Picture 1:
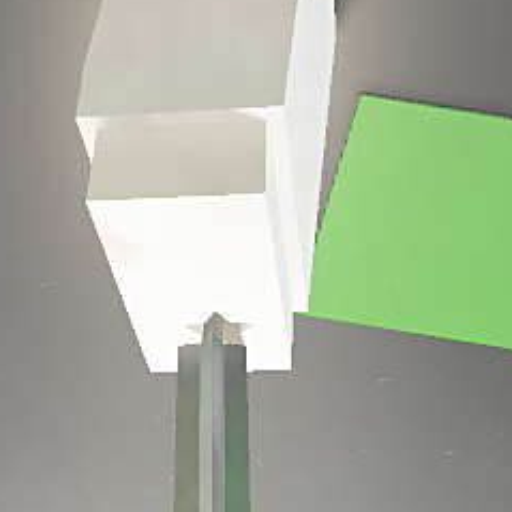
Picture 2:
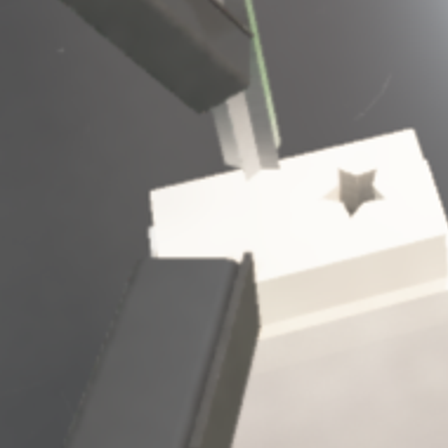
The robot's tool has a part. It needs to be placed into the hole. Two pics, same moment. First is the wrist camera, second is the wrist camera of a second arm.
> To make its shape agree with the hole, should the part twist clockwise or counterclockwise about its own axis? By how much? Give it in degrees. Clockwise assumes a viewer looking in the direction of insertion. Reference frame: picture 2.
counterclockwise, 8 degrees
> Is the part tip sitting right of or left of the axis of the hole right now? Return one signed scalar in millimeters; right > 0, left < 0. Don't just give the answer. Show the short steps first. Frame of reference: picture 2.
Leading end at [255, 159], hole at [354, 190]
Gap along the axis ≈ 14.6 mm
Pushed straight in, it lands at [265, 204]
Its miss has a component of 89.9 px left
Scale that way ≈ 4.96 px/mm
Offset = 89.9 / 4.96 = 18.1 mm
Answer: -18.1
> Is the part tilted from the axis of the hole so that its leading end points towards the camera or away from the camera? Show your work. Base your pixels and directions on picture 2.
If it were straight, the part would be seen about 40° from end-on
It's seen about 43° from end-on
Its rear end leans 43 - 40 = 3° away from the camera, so its leading end points towards the camera
Answer: towards
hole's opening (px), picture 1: [219, 331]
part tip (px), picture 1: [212, 351]
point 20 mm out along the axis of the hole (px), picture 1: [214, 429]
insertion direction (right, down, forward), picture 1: [0.05, -0.83, 0.56]
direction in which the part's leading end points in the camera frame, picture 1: [0.00, -0.82, 0.57]
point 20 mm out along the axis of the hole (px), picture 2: [345, 126]
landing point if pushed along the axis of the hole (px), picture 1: [216, 276]
